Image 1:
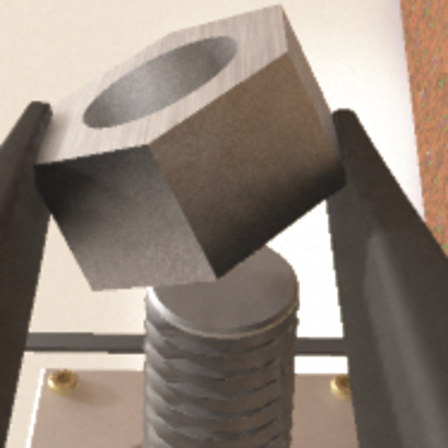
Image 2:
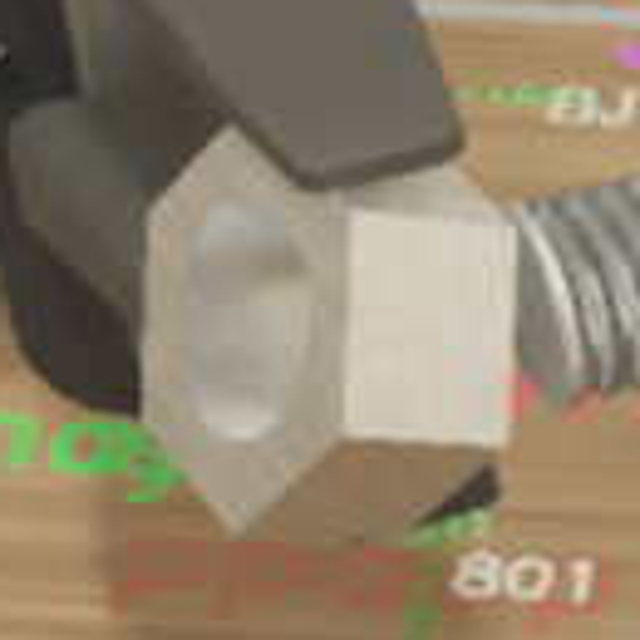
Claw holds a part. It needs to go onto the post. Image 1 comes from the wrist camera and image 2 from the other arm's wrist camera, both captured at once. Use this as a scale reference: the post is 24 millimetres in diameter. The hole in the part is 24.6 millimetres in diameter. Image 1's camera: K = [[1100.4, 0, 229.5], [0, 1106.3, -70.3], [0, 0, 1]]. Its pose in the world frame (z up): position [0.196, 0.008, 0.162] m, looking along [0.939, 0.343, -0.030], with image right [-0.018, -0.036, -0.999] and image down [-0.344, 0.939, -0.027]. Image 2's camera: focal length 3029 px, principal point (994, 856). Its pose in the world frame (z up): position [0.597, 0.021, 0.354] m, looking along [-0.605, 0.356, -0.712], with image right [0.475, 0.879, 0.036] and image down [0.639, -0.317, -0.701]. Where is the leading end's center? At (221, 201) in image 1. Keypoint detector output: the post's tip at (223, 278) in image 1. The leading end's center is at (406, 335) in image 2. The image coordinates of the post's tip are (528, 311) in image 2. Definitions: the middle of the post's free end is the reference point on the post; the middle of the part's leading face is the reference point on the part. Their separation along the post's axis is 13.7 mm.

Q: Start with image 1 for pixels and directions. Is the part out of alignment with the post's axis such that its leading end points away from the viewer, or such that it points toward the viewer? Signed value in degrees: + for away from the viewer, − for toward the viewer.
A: -8

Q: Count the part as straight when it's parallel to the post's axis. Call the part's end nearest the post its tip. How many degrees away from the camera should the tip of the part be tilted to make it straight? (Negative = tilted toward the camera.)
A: 8°

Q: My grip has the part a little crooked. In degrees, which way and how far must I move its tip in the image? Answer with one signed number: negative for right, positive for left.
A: 27°
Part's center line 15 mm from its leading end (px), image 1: (176, 113)
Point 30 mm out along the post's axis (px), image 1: (230, 100)
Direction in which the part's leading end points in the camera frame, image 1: [0.42, 0.89, 0.19]
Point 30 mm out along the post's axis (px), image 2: (264, 382)
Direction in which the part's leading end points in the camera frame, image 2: [0.70, -0.05, 0.72]
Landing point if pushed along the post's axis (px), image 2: (525, 303)
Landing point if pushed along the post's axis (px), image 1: (218, 280)

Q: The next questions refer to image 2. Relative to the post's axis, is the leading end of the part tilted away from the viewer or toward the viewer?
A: Away

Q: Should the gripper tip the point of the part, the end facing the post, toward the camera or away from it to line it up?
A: Toward the camera

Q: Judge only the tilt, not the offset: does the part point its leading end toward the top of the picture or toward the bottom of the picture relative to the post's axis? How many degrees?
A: 16° down

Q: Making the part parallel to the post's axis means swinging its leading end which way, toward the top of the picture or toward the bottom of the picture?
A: Up
